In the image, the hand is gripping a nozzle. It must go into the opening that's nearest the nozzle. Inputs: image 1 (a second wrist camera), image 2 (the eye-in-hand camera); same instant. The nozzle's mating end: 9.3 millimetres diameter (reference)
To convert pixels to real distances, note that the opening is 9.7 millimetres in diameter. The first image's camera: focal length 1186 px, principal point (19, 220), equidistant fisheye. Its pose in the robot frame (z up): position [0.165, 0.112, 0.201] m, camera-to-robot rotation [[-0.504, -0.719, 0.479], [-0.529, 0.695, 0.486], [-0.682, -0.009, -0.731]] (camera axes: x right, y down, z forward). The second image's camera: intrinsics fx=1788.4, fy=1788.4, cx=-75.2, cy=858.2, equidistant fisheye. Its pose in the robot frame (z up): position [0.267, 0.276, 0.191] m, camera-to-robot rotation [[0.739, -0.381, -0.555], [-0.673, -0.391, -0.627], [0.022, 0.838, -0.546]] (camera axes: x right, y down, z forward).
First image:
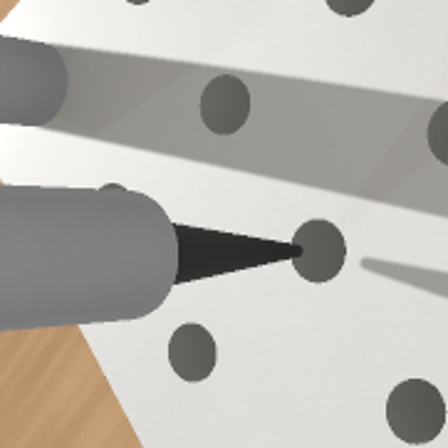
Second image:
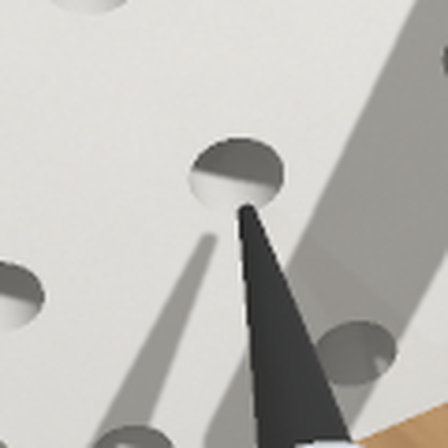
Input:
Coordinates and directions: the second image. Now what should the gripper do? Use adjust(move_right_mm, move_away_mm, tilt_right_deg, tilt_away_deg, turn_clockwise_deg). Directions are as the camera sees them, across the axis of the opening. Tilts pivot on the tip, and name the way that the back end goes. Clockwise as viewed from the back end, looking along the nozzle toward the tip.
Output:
adjust(-0.1, 0.0, 0, 0, 0)
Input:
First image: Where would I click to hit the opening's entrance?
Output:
(317, 250)
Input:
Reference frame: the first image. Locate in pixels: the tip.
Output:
(297, 250)
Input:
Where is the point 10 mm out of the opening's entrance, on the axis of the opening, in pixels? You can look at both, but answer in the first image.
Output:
(284, 251)
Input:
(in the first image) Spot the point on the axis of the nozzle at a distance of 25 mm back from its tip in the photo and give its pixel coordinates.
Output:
(202, 253)
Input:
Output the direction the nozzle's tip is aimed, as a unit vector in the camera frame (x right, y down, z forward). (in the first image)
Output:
[0.68, 0.01, 0.73]
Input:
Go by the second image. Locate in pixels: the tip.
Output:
(246, 211)
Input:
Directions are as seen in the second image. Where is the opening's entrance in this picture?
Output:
(236, 177)
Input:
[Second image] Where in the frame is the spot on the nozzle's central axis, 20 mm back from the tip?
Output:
(279, 342)
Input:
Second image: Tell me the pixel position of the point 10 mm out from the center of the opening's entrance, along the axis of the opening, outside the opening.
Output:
(252, 236)
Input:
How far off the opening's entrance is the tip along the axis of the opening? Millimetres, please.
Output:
6.0 mm
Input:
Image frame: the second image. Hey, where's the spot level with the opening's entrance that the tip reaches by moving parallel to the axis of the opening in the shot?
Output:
(237, 176)
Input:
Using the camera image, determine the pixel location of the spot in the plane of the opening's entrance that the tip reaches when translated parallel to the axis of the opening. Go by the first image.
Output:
(317, 250)
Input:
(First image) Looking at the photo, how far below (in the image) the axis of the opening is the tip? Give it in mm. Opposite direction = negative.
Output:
-0.1
